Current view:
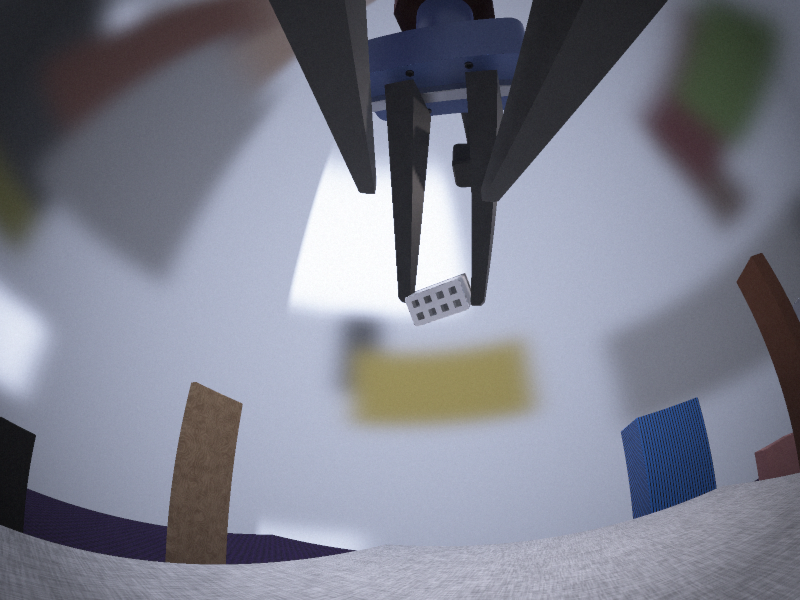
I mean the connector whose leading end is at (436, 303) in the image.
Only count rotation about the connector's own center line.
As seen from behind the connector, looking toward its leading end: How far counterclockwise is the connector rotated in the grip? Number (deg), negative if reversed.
-20.8
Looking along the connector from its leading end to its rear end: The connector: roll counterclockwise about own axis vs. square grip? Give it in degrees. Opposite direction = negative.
20.8
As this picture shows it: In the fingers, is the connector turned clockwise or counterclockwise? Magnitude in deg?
counterclockwise, 20.8°
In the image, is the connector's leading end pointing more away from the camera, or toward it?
toward
